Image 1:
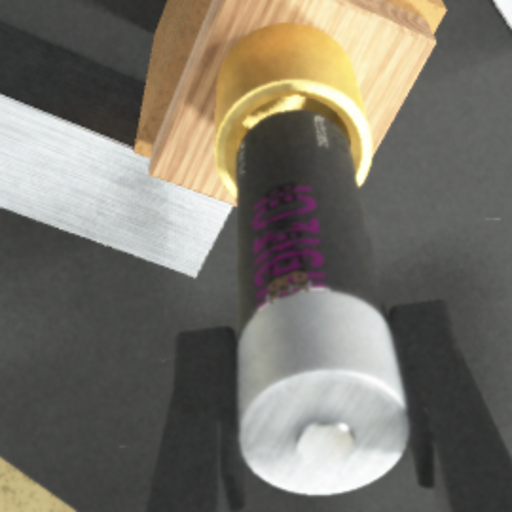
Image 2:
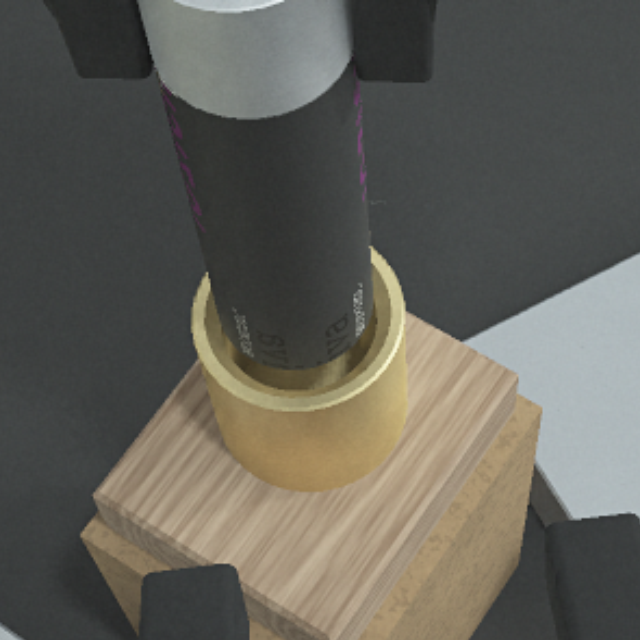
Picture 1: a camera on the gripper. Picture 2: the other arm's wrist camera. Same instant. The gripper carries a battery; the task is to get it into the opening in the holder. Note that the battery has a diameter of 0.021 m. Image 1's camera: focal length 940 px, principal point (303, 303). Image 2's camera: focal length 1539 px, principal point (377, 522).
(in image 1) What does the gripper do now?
It's lined up and straight, so guide it straight in.
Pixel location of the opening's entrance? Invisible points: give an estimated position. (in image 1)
(294, 155)
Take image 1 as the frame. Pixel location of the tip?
(294, 161)
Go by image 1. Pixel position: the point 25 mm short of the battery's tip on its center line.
(302, 236)
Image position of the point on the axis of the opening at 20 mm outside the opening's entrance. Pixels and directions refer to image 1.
(300, 212)
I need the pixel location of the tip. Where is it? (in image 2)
(295, 301)
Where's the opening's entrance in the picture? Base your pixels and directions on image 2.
(297, 313)
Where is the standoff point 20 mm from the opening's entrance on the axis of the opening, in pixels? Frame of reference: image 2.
(284, 232)
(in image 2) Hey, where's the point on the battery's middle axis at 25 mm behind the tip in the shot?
(278, 195)
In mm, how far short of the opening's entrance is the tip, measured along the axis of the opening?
2.9 mm
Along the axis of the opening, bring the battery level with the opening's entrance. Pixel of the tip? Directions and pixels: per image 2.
(297, 312)
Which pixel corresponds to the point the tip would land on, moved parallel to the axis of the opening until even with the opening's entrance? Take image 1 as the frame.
(293, 154)
